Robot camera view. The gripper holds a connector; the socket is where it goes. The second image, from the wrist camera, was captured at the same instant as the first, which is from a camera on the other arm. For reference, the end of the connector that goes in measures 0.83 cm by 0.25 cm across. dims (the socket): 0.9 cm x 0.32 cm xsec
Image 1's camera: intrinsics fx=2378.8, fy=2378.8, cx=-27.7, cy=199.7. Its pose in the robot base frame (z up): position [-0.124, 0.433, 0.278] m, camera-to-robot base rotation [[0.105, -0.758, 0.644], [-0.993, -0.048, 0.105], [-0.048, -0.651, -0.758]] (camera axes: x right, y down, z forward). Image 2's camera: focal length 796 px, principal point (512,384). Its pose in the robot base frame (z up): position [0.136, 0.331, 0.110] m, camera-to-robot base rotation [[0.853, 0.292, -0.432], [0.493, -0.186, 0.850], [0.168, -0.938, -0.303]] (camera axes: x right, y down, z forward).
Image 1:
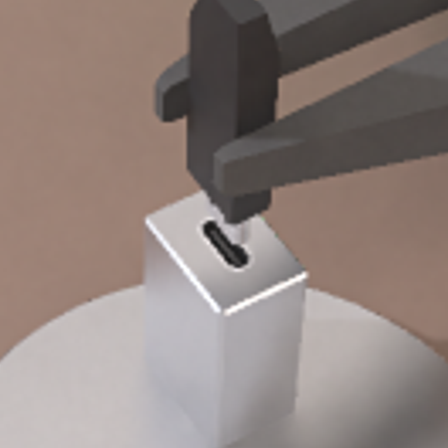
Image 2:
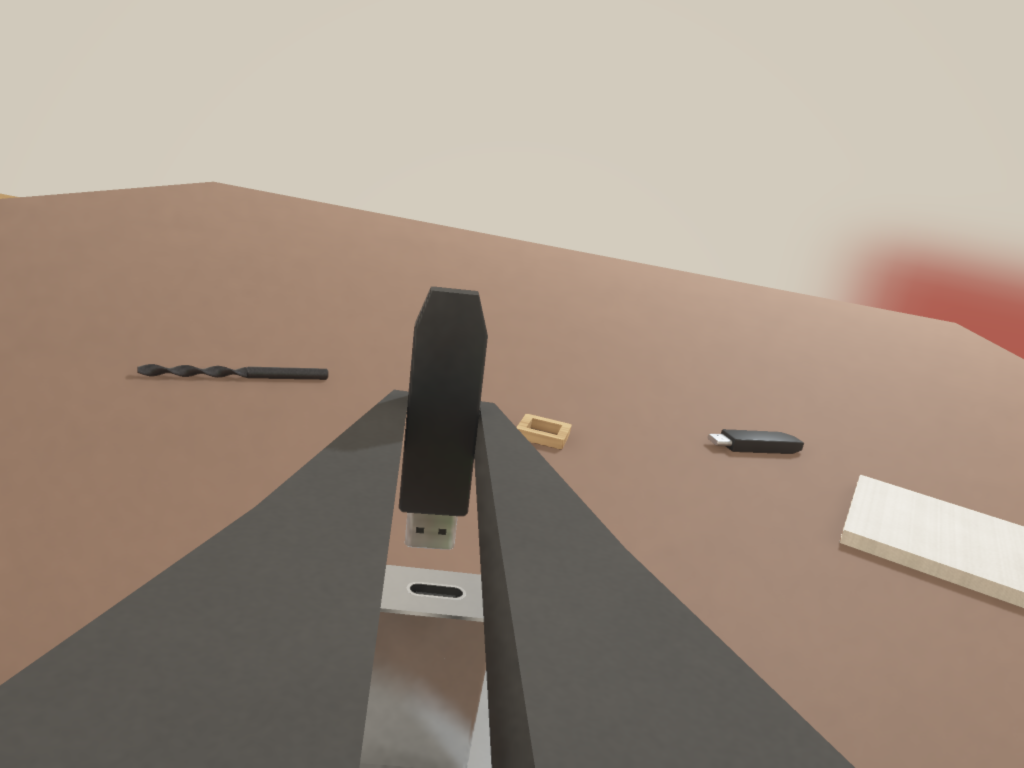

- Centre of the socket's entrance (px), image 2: (436,590)

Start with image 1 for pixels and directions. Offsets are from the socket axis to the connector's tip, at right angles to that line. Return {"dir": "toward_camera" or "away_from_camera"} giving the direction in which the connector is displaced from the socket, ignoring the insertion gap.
{"dir": "toward_camera"}

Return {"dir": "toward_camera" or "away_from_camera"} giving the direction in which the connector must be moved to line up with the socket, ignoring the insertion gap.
{"dir": "away_from_camera"}
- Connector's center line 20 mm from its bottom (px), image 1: (230,125)
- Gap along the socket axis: 7.5 mm
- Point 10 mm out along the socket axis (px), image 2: (444,538)
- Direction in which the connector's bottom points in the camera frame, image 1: [0.06, 0.60, 0.80]
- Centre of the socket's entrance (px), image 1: (225,243)

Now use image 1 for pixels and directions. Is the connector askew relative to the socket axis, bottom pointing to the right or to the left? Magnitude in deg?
0°

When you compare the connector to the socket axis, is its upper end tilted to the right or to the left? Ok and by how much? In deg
0°
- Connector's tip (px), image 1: (226,222)
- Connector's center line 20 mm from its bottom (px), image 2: (440,433)
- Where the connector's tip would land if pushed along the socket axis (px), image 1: (224,259)
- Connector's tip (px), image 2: (429,545)
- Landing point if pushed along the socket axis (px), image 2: (423,584)
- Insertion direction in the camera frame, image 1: [0.05, 0.65, 0.76]

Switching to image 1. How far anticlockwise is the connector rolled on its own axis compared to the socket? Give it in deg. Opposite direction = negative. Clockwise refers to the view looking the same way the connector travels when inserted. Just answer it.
0
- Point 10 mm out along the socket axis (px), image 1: (227,194)

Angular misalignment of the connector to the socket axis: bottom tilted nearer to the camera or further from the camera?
Further

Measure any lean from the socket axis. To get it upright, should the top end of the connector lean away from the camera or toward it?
away
